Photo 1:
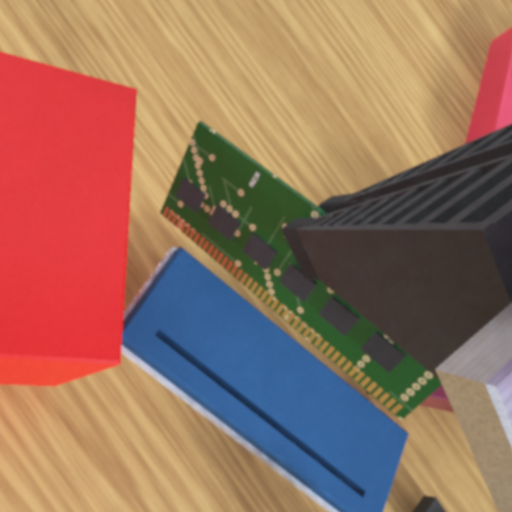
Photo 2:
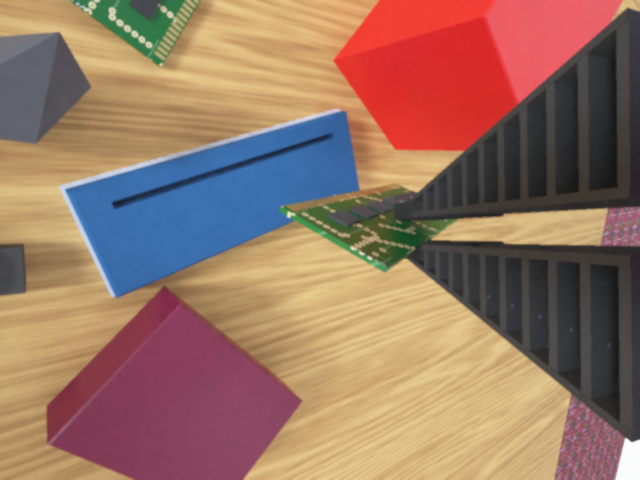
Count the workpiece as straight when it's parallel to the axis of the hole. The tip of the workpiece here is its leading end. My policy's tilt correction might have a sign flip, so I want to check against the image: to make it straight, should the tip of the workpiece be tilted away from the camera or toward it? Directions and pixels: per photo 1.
The tip should be tilted away from the camera.
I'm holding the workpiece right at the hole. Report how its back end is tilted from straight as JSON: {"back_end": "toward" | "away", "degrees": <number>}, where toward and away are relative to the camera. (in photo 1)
{"back_end": "away", "degrees": 8}
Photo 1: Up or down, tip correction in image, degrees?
Up 30°
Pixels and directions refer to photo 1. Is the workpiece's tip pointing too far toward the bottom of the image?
Yes
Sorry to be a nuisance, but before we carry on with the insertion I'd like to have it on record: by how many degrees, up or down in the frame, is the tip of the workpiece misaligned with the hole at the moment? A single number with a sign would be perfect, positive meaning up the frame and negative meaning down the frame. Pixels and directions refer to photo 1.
-30°
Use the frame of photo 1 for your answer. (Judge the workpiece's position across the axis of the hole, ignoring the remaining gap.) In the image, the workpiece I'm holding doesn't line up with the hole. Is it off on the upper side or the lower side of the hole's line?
upper
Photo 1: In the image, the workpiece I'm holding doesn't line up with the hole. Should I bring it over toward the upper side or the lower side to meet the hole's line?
lower
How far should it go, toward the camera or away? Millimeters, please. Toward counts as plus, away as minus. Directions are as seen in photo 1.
-8.2 mm
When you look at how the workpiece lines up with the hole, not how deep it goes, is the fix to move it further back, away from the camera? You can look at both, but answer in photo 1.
Yes
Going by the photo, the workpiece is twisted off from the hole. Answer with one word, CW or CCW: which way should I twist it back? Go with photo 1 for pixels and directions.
CCW
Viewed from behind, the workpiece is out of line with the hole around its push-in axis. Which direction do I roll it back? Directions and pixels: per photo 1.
Counterclockwise
